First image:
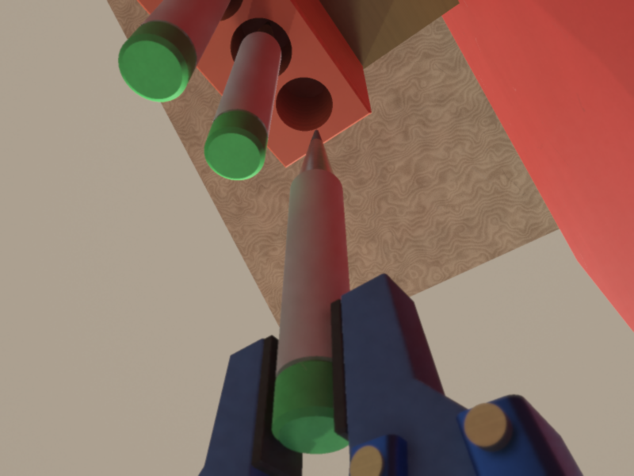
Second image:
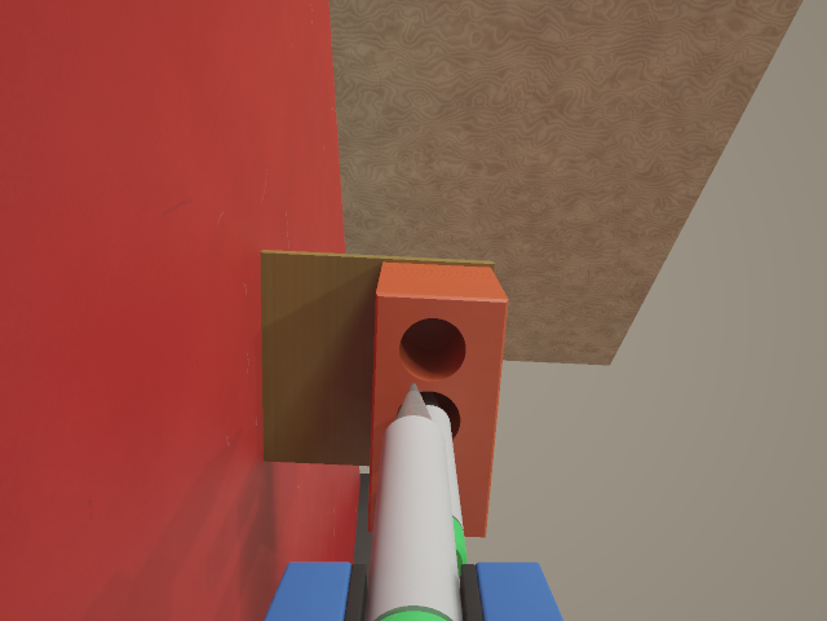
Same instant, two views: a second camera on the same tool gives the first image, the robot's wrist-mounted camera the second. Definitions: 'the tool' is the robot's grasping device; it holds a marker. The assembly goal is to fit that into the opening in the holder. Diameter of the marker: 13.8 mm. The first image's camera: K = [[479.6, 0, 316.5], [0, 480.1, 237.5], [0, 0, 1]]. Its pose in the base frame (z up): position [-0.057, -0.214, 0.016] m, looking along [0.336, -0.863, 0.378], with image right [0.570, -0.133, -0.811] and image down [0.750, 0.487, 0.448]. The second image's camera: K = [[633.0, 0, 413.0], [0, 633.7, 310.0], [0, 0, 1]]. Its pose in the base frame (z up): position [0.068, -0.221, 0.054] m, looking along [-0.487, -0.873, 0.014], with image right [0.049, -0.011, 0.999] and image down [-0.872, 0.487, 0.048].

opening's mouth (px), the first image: [304, 105]

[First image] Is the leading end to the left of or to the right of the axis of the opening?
right
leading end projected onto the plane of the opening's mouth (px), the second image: [413, 350]
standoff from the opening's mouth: 27.5 mm
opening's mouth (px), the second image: [432, 350]
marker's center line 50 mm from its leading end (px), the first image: [316, 234]

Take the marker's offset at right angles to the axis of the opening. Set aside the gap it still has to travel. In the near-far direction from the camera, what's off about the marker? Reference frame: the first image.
It's too near the camera.
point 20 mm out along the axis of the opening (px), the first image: [303, 131]
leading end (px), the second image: [413, 385]
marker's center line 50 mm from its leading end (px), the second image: [413, 487]
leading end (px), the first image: [316, 131]
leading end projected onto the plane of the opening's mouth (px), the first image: [316, 94]
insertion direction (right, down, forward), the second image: [0.00, -0.28, 0.96]
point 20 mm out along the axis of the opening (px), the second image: [434, 374]
